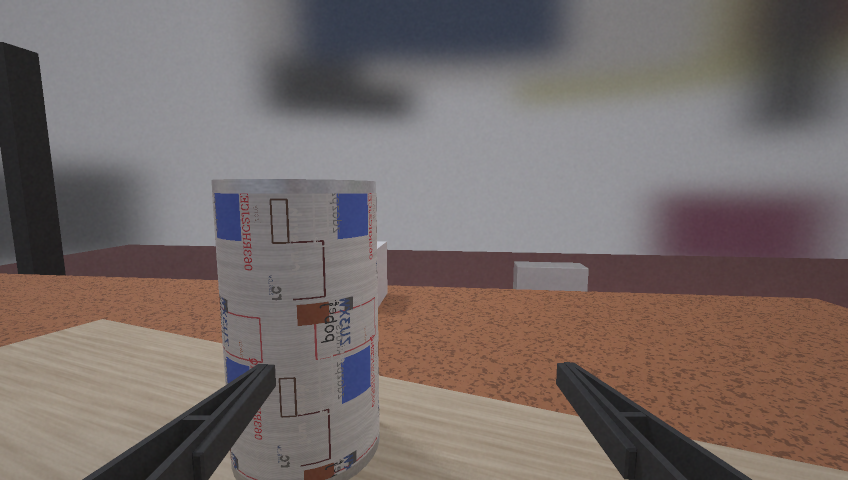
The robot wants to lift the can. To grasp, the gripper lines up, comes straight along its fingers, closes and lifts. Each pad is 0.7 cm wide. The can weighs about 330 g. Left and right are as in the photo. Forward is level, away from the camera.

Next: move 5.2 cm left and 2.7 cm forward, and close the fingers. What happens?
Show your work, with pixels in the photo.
Open fingertips: (167, 340) and (398, 339)
Their height above the table: 6.1 cm
Way in: clear.
The fingers overlap it by 0.7 cm from their tips.
They meet a corner or a slope.
That's too steep for friction to hold.
Answer: It slips out as the fingers close.
